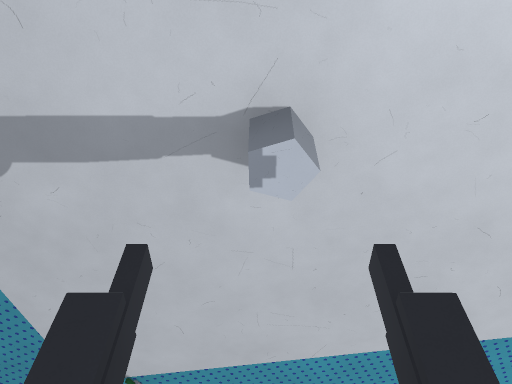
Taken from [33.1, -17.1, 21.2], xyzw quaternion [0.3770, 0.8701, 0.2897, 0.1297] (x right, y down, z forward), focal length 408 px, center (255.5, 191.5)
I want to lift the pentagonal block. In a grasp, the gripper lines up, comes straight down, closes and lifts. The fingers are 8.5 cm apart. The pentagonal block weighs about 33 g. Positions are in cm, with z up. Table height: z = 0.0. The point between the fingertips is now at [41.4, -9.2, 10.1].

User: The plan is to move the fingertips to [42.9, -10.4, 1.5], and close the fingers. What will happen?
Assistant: A finger hits the pentagonal block on the way in.
